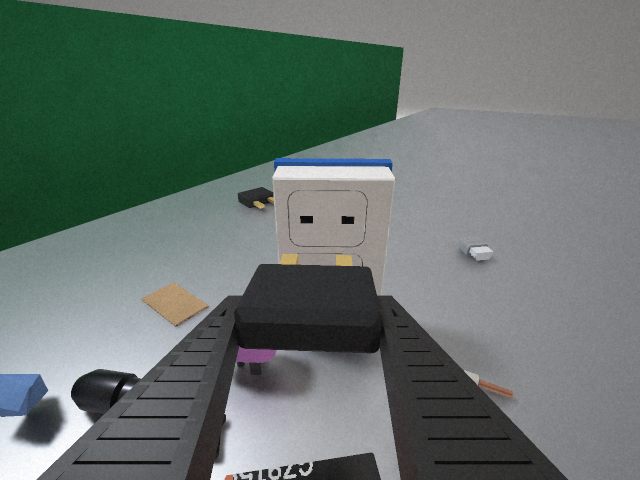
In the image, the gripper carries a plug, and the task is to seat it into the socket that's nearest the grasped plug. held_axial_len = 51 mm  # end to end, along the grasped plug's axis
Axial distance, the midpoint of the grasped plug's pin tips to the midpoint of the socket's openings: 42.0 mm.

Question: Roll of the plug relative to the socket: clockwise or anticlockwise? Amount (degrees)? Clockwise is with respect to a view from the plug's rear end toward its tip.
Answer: 0 degrees
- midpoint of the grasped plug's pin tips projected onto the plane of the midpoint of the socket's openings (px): (319, 216)
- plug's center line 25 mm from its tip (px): (313, 288)
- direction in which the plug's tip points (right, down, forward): [0.05, -0.35, 0.93]
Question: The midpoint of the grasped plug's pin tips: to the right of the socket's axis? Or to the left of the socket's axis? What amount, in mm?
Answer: left, 4.1 mm
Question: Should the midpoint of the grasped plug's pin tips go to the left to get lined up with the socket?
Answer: no
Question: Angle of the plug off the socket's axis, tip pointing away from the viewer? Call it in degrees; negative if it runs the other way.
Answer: 8
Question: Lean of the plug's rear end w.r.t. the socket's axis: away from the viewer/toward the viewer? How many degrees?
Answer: toward, 8 degrees
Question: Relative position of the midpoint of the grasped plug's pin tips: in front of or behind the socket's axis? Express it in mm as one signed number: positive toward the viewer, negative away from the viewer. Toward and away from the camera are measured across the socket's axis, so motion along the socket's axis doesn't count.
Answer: 1.7
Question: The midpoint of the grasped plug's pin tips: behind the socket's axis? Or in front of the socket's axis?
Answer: in front
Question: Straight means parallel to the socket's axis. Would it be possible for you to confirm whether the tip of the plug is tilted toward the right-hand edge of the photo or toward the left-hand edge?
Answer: It is tilted toward the right-hand edge.
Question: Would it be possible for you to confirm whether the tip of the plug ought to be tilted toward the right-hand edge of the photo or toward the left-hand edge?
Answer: It ought to be tilted toward the left-hand edge.
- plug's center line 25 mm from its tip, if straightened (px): (315, 296)
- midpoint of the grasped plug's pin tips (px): (317, 258)
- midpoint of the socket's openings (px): (327, 219)
